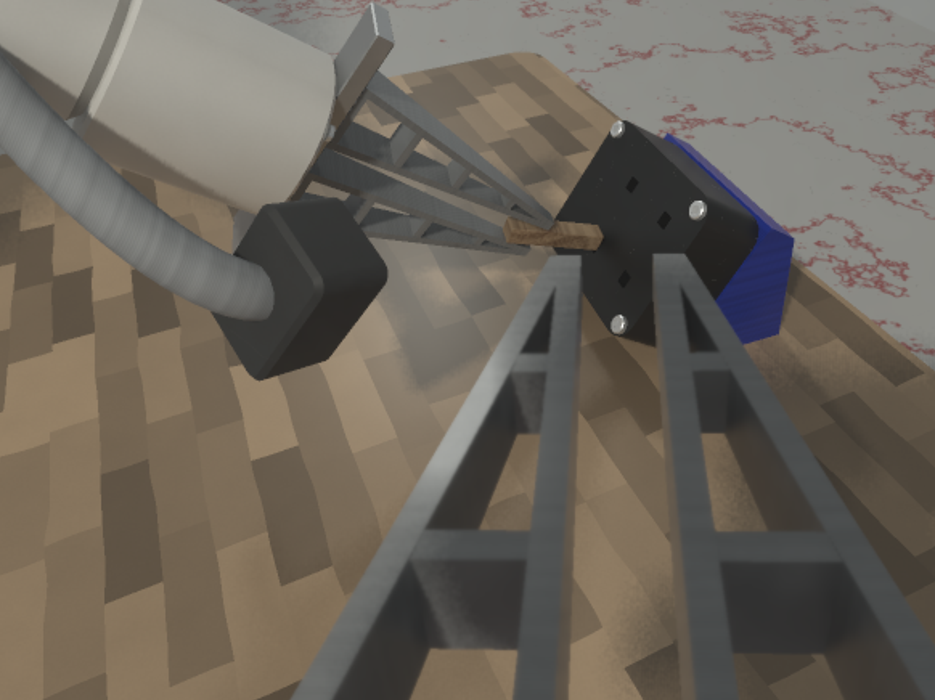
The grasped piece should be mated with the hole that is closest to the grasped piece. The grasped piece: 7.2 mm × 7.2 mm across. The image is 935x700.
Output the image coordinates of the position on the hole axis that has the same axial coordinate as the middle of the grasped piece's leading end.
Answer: (589, 239)
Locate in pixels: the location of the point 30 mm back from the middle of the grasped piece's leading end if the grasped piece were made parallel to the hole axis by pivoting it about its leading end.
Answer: (534, 214)
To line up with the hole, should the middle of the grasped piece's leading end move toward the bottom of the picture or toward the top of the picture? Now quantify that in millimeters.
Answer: down, 1.4 mm
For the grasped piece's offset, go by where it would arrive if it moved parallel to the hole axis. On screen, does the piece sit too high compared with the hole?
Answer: Yes
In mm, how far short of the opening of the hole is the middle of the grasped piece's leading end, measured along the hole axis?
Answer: 2.8 mm
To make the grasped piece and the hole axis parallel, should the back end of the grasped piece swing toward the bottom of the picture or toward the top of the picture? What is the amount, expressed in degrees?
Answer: up, 14°
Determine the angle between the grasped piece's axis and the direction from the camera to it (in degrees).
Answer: 61°
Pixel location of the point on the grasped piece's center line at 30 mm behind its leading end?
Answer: (525, 231)
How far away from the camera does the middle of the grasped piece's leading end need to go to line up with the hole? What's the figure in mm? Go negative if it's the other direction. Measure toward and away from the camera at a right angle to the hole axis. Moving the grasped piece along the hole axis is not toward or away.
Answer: 4.0
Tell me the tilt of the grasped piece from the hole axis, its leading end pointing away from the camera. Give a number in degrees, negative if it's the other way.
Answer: -6
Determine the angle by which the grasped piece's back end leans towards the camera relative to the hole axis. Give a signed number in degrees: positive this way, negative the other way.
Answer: -6
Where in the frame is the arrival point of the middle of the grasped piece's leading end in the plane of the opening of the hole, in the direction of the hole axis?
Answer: (602, 239)
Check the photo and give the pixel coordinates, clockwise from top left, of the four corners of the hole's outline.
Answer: (596, 228), (604, 238), (594, 254), (586, 243)
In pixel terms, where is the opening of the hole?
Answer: (595, 241)
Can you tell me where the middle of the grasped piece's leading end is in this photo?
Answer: (596, 237)
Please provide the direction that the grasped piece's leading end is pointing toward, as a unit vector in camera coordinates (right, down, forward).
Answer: [0.89, 0.08, 0.45]
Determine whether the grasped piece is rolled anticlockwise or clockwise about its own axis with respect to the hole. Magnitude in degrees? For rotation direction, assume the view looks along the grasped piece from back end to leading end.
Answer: Hard to tell from this view: somewhere between 25° clockwise and 10° anticlockwise. I'd look again from closer, or from another side.
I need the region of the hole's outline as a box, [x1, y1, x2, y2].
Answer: [586, 228, 604, 254]
